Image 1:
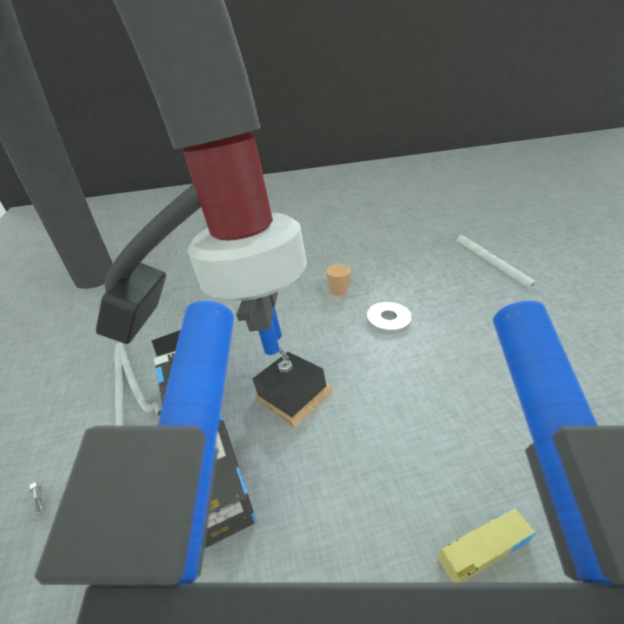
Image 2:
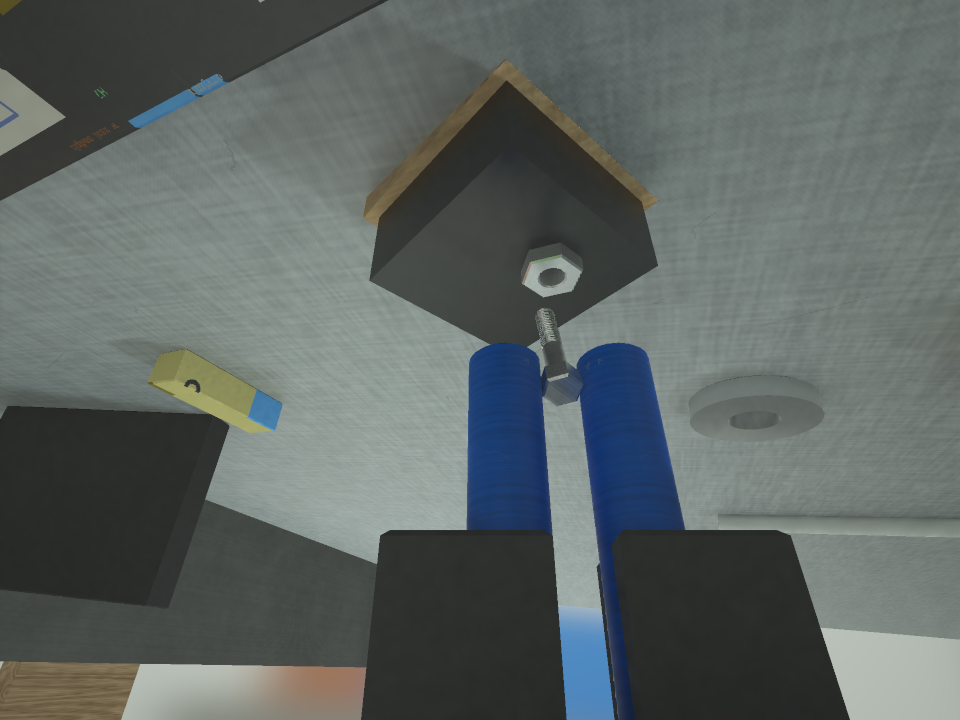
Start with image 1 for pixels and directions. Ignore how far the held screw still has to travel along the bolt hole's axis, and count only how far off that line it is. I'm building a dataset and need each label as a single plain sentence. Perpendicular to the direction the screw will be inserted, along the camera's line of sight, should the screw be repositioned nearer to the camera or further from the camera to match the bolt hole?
It should be repositioned further from the camera.
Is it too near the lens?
Yes
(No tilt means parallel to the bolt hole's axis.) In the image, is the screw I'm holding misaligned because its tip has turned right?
Yes
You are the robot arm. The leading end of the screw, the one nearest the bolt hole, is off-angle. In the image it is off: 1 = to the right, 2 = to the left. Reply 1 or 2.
1
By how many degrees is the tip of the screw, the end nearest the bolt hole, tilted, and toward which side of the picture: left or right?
20° to the right
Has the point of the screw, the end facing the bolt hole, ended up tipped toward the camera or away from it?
Toward the camera
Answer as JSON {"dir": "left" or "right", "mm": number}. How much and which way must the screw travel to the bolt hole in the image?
{"dir": "left", "mm": 2.8}
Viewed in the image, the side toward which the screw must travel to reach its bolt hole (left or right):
Left
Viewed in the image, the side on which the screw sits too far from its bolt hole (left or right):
Right
